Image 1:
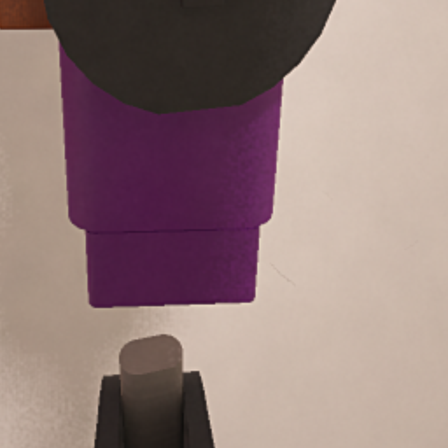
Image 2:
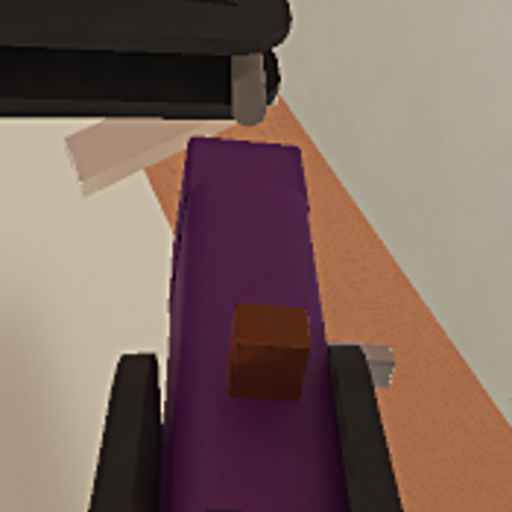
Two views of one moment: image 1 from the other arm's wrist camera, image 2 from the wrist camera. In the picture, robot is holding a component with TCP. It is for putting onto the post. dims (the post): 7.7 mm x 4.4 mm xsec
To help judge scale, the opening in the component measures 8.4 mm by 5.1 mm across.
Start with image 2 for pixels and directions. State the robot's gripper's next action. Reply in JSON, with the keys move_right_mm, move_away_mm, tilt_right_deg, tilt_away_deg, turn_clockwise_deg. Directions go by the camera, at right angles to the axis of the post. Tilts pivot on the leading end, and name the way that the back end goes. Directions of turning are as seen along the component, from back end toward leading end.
{"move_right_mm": 2.1, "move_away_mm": -1.6, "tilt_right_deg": 0, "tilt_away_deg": -1, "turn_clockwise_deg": -9}
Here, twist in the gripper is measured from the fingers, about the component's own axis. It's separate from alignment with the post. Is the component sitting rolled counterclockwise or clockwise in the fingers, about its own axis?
Clockwise
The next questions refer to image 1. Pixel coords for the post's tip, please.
(151, 353)
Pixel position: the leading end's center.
(166, 259)
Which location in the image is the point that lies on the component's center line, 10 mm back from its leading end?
(167, 176)
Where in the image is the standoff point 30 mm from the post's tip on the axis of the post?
(144, 125)
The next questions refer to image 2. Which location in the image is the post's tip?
(249, 101)
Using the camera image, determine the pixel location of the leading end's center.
(235, 198)
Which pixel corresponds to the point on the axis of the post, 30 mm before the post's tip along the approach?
(259, 302)
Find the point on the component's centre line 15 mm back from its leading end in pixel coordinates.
(239, 321)
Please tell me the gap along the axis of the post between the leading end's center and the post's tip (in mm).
15.1
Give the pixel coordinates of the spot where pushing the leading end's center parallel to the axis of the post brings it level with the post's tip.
(233, 112)
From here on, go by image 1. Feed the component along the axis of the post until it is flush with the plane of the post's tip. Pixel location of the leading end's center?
(168, 366)
